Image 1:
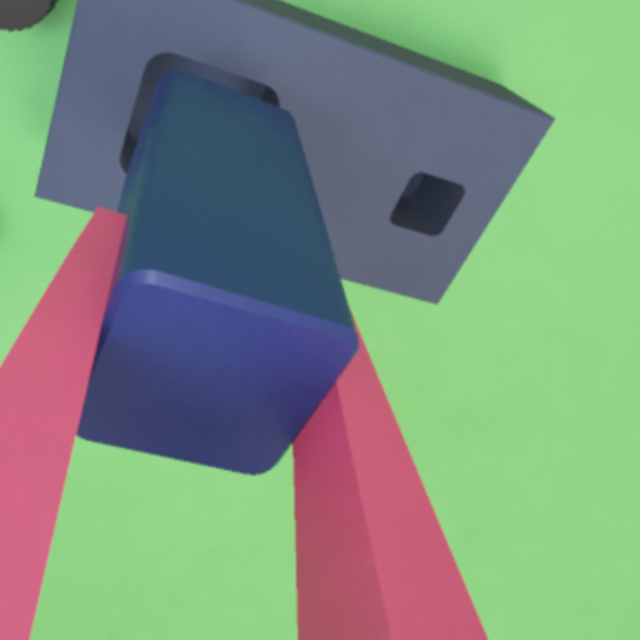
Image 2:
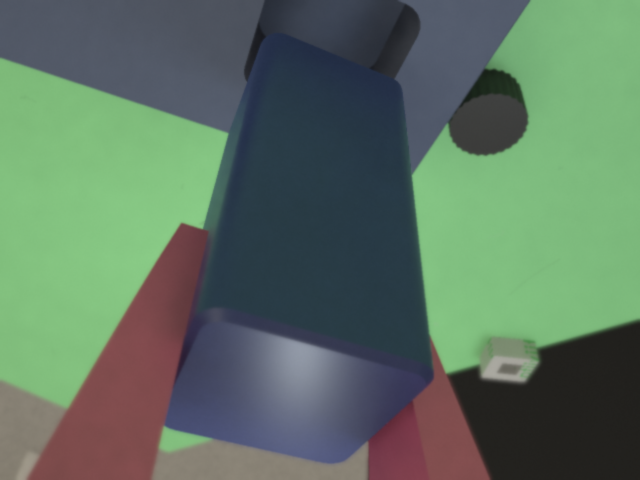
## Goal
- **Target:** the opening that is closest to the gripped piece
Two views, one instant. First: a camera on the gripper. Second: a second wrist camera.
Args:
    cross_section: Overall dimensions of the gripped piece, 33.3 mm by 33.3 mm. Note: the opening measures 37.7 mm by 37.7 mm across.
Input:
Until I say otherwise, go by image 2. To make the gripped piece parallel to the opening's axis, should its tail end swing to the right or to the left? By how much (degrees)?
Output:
2° left
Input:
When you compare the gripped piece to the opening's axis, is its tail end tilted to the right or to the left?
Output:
right
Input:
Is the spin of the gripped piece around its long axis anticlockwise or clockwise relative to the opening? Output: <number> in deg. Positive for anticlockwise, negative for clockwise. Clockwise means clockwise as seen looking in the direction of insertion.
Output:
-2
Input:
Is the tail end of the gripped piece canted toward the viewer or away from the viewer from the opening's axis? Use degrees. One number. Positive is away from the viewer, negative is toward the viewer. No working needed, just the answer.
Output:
-4
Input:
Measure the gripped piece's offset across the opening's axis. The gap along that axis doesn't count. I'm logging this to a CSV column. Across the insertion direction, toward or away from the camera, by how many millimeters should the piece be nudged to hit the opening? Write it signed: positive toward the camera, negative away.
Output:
4
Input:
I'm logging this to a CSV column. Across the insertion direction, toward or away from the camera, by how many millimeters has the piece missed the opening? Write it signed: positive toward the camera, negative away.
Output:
-4
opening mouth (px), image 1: [198, 133]
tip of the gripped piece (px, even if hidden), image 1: [209, 150]
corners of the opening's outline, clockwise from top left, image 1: [151, 45], [287, 91], [239, 209], [114, 173]
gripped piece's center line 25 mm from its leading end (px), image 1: [208, 203]
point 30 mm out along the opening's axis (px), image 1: [200, 180]
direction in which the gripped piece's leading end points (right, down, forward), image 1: [-0.04, -0.55, 0.83]
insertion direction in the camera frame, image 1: [-0.08, -0.49, 0.87]
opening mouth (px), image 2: [328, 52]
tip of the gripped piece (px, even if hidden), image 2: [311, 114]
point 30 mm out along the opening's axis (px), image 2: [318, 125]
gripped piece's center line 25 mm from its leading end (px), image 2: [305, 182]
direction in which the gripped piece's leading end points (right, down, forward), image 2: [0.04, -0.71, 0.70]
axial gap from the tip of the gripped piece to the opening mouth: 21 mm
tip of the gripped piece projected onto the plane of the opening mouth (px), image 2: [319, 65]
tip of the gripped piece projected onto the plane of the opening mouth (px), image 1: [206, 120]
